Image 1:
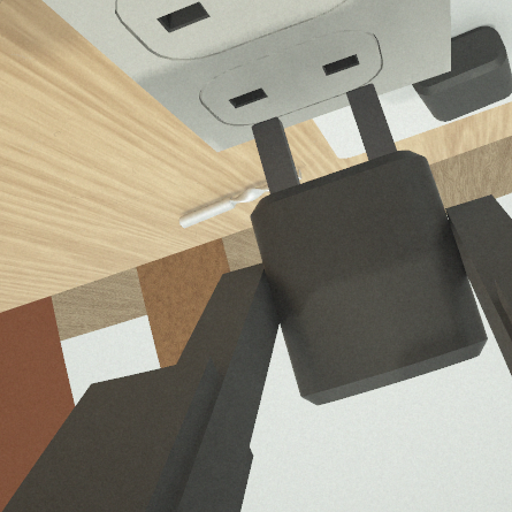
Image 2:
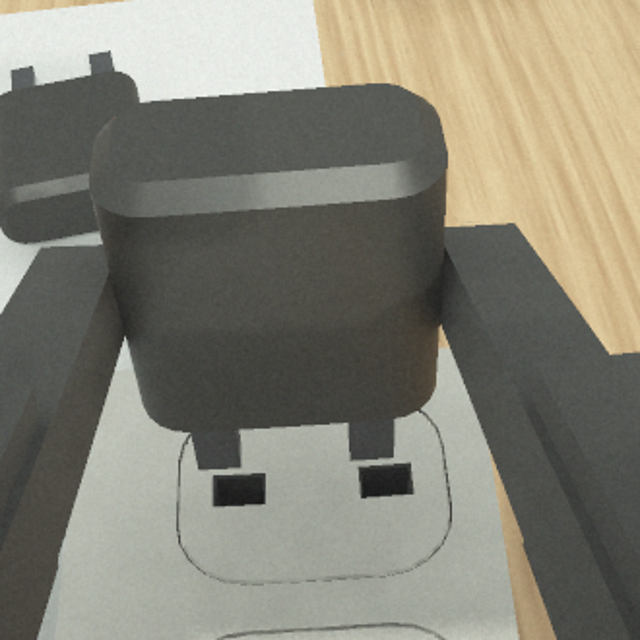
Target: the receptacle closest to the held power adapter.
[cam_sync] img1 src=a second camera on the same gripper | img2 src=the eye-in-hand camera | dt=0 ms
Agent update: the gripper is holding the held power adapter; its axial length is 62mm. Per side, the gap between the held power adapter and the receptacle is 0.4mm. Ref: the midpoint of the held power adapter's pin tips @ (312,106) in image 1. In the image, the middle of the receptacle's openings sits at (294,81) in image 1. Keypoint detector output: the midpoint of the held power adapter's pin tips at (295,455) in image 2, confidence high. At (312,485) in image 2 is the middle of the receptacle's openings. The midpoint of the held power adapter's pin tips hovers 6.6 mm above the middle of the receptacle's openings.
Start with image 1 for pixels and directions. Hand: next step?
Shift the held power adapter 2.3 mm left and 1.1 mm closer to the camera. Then guide it straight in.
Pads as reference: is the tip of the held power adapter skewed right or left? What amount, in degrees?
left, 2 degrees
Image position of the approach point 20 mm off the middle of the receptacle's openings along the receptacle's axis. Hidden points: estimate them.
(320,163)
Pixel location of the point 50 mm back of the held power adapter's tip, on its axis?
(382,326)
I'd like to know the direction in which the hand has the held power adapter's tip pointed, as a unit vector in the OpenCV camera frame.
[-0.28, -0.92, 0.29]
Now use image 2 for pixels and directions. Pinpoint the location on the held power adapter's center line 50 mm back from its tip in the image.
(272,208)
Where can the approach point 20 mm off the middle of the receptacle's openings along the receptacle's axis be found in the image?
(307,407)
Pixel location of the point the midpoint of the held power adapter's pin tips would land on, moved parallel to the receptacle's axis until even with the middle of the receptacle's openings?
(297,479)
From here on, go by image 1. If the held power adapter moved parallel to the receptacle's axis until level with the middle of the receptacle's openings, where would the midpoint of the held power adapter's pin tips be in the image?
(304,80)
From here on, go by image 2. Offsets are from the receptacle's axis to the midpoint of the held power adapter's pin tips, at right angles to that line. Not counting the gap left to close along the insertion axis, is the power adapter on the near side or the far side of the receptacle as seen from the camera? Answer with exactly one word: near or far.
far
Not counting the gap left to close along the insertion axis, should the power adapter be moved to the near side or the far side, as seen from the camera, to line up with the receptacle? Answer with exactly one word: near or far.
near
